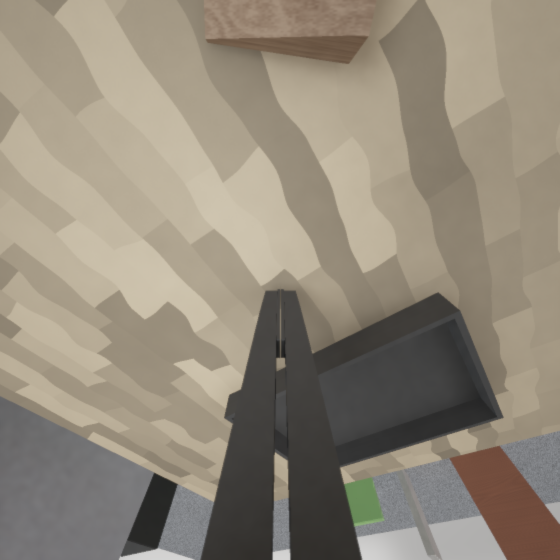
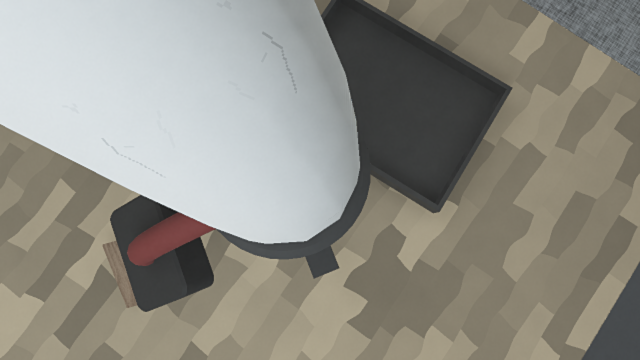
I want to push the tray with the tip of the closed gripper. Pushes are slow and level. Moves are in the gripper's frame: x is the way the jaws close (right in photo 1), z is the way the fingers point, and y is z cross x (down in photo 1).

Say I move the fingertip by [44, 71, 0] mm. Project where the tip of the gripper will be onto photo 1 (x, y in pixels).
[338, 375]

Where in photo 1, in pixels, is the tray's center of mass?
[358, 400]

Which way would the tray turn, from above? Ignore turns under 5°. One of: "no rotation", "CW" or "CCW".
no rotation
